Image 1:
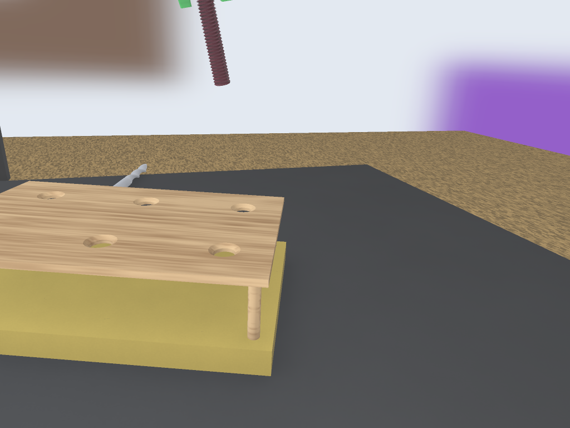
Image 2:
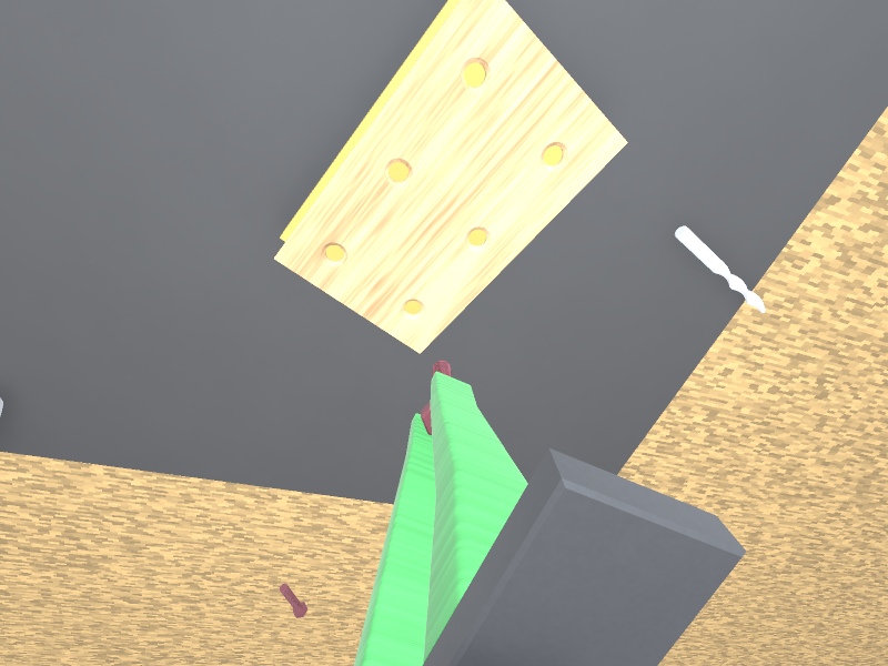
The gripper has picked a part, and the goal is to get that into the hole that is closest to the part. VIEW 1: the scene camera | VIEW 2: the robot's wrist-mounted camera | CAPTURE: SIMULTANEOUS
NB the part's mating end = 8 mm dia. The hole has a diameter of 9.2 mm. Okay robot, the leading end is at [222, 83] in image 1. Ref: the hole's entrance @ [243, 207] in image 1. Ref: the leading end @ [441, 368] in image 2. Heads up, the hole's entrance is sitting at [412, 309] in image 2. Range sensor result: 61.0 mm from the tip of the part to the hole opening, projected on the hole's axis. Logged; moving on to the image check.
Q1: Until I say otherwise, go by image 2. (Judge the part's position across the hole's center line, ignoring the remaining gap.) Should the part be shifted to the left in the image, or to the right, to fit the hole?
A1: It should be shifted to the left.

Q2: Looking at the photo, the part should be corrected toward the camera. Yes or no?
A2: No

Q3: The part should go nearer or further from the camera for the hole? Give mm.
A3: Further, 5.1 mm.

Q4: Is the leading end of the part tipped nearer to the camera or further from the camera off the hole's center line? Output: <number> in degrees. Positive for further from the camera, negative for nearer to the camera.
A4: 15.6

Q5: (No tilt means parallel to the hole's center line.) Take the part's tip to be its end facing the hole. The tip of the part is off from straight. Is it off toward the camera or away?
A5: away
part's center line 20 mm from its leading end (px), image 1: [213, 39]
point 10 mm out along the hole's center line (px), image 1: [243, 189]
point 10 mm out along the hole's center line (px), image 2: [413, 319]
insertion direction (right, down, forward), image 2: [-0.08, -0.54, 0.84]
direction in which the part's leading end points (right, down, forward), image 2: [-0.01, -0.30, 0.95]
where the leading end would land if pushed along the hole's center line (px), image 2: [433, 299]
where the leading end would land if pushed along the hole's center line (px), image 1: [223, 203]

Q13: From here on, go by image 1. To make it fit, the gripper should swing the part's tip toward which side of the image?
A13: Left

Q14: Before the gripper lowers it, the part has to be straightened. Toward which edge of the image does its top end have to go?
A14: Right
